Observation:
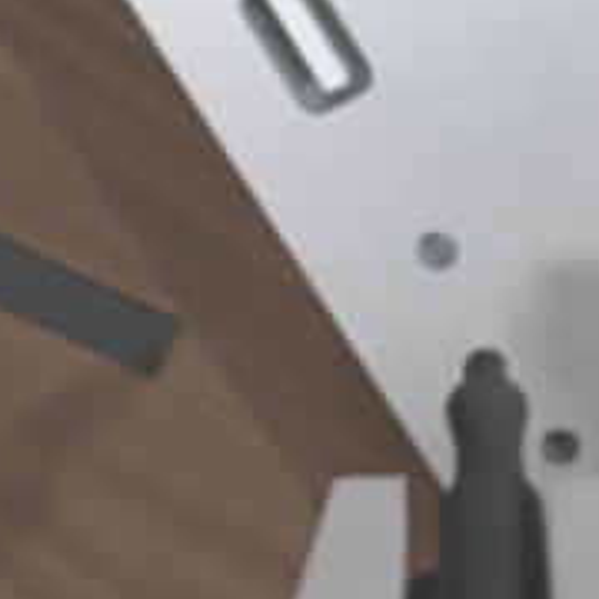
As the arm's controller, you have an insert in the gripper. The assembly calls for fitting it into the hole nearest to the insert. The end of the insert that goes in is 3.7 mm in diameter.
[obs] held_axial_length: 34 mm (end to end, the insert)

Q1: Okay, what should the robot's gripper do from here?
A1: Move the insert 4.4 mm left and 1.3 mm to the far side. Then guide it straight in.
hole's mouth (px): [437, 251]
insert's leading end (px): [485, 365]
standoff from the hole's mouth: 21.9 mm
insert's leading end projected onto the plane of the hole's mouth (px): [484, 239]
